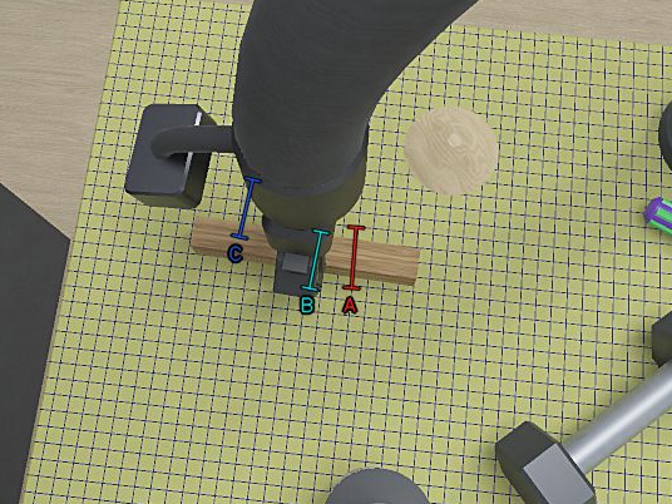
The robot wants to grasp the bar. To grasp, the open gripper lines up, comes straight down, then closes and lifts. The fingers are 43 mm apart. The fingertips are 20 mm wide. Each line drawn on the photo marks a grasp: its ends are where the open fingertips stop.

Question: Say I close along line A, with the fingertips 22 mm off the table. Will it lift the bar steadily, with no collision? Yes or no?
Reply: Yes
